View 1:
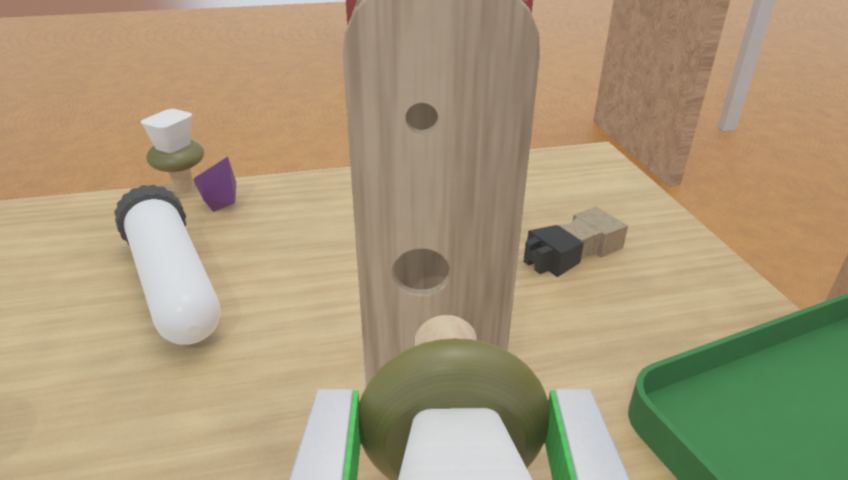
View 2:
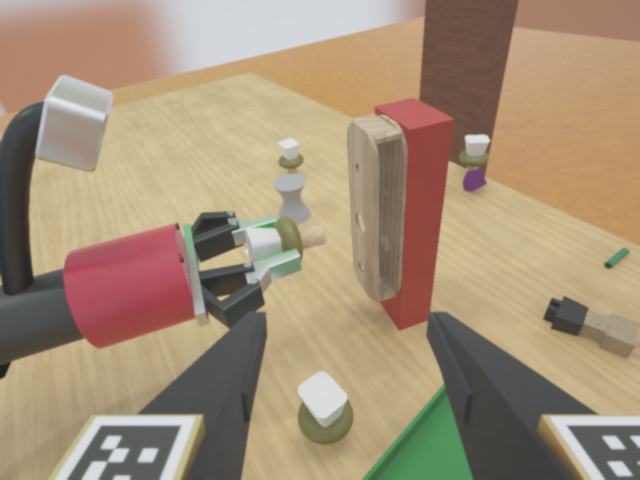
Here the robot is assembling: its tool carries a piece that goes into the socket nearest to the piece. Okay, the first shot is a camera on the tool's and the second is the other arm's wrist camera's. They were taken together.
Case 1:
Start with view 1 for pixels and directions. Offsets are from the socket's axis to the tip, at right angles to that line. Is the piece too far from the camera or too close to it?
Too close to the camera, by 3.7 mm.
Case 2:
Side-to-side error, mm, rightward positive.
5.3 mm
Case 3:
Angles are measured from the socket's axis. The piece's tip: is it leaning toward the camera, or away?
away
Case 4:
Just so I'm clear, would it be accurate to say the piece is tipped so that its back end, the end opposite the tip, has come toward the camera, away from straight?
Yes
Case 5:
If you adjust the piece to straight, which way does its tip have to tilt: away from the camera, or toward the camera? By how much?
Toward the camera, 6 degrees
